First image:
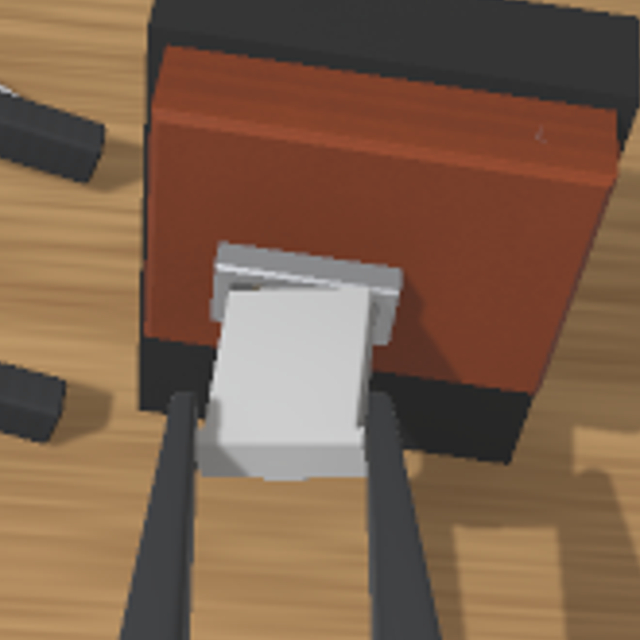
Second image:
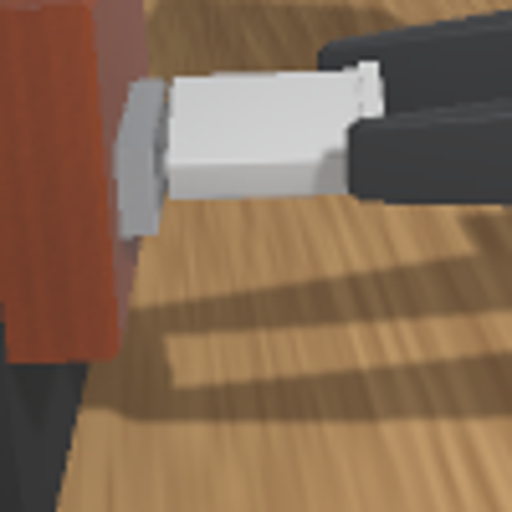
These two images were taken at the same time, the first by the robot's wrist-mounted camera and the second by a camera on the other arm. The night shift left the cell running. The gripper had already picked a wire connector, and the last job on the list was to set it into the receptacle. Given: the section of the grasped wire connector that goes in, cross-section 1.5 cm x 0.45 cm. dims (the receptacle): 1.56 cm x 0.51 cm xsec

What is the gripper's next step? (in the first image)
Roll the wire connector 14 deg clockwise, as seen from its tail end. Shift the wire connector 2 mm away from the camera. Then slide it straight in.
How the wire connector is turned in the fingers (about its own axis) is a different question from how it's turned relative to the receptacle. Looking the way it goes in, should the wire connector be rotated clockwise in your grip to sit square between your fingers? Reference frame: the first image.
Yes
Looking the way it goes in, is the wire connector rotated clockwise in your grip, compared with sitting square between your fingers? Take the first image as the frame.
No
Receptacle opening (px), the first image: (302, 308)
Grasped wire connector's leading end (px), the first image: (302, 301)
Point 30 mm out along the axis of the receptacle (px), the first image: (269, 545)
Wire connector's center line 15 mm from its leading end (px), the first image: (286, 414)
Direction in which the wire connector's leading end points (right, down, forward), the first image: [0.12, -0.80, 0.59]
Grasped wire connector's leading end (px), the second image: (169, 137)
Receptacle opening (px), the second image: (162, 153)
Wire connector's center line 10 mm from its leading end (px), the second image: (272, 133)
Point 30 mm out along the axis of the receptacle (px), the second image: (472, 142)
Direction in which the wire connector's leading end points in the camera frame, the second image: [-1.00, 0.04, 0.07]
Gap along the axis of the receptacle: 1 mm
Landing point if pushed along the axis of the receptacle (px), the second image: (161, 137)
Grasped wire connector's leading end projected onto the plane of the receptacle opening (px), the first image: (303, 296)
